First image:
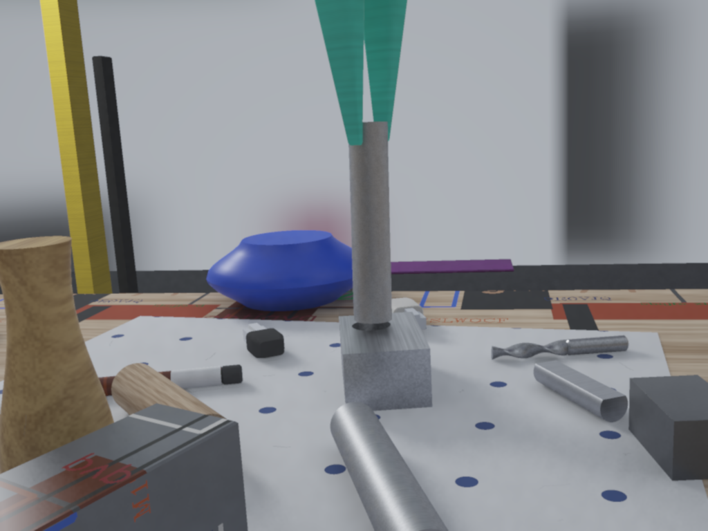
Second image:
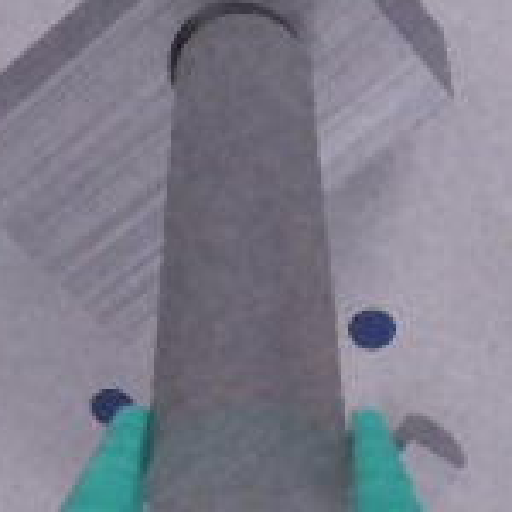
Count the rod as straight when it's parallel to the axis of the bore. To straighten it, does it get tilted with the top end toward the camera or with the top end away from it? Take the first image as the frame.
Top toward
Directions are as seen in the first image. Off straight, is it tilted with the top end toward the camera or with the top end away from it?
Top away
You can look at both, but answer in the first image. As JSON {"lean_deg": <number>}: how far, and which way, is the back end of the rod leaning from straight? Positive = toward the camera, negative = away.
{"lean_deg": -2.0}
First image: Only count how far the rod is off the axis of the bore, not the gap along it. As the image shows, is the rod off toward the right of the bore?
Yes
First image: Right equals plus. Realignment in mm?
-1 mm
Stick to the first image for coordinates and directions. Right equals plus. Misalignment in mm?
1 mm
